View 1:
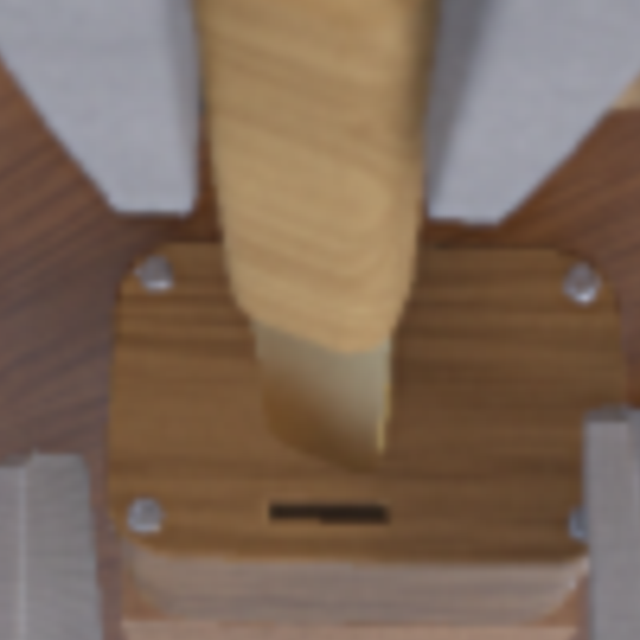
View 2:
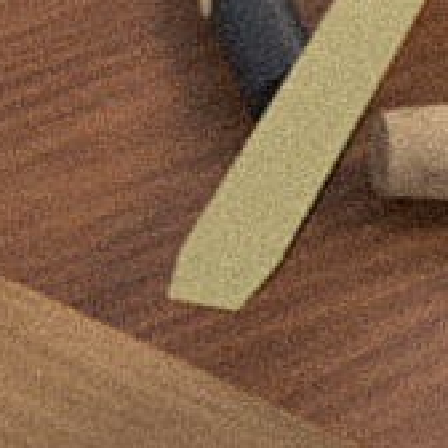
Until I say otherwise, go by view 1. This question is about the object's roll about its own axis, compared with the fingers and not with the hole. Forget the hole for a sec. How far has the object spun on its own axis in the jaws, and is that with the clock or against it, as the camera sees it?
21 degrees with the clock
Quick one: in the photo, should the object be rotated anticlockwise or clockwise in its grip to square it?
It should be rotated anticlockwise in its grip.
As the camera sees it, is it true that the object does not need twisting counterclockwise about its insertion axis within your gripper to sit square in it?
No
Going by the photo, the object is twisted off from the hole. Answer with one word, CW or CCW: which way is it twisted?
CW
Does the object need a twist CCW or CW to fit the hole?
It needs a 21° twist CCW.
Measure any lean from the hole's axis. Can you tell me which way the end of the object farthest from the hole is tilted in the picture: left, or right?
Left
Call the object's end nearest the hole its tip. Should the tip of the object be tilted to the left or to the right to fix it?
The tip should be tilted to the left.
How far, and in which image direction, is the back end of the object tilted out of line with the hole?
2° to the left
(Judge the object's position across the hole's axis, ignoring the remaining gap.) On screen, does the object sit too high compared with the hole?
Yes
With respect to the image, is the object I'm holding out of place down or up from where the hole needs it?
up
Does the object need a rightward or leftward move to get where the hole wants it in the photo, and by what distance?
Rightward, 1.0 mm
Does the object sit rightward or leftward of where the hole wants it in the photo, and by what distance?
Leftward, 1.0 mm
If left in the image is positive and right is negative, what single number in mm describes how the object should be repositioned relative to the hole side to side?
-1.0 mm
